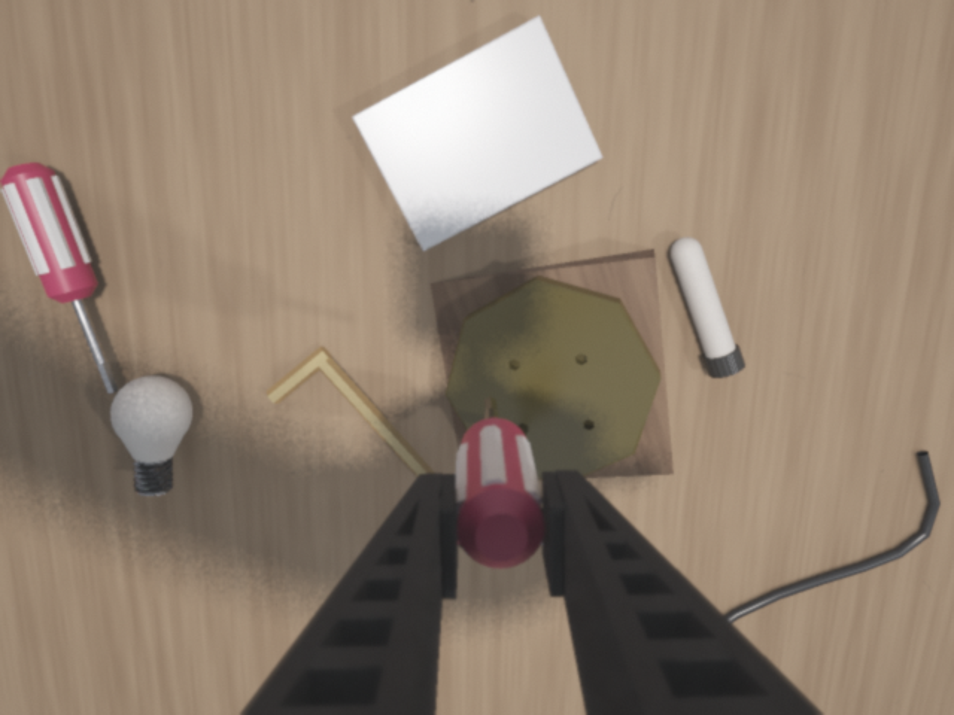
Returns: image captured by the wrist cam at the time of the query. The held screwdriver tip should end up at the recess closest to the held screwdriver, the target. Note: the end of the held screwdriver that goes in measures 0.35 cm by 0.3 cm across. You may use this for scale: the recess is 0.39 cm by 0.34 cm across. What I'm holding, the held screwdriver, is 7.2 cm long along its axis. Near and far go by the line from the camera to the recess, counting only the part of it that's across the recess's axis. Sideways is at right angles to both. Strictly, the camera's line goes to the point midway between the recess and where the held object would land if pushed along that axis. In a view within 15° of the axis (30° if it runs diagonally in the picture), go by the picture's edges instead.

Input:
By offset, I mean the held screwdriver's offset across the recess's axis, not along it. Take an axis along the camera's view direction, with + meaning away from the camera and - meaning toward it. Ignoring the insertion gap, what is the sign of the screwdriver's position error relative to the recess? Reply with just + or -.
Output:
-
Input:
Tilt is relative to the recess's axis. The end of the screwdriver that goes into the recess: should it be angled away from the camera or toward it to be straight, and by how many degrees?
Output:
Toward the camera, 8.5°
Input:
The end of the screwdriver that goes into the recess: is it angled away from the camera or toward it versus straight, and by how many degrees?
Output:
Away from the camera, 8.5°
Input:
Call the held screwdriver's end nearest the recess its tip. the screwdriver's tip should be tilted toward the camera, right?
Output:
yes
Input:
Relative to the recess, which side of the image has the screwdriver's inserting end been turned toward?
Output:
Left
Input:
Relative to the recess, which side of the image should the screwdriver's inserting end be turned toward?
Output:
Right
